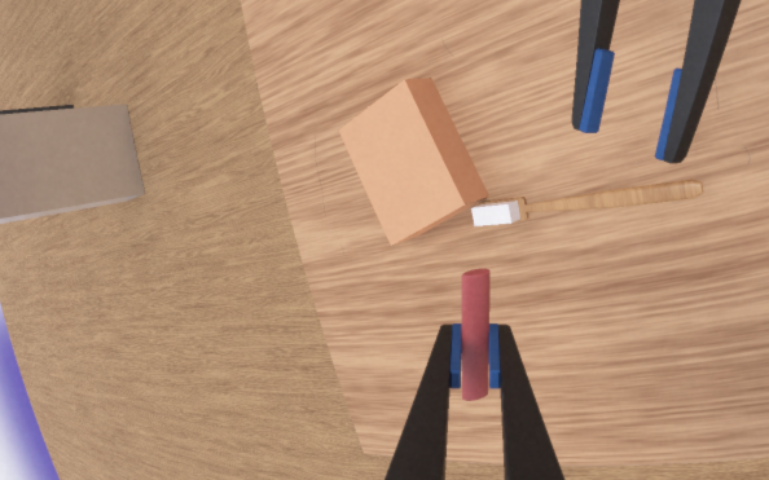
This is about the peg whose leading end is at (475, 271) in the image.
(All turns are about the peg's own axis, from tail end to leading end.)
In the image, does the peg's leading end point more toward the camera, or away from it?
toward

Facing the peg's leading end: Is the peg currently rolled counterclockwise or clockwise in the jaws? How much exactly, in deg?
25° counterclockwise

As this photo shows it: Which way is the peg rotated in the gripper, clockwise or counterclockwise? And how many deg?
25° counterclockwise

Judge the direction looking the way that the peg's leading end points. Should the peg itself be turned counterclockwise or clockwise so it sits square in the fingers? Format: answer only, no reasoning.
counterclockwise
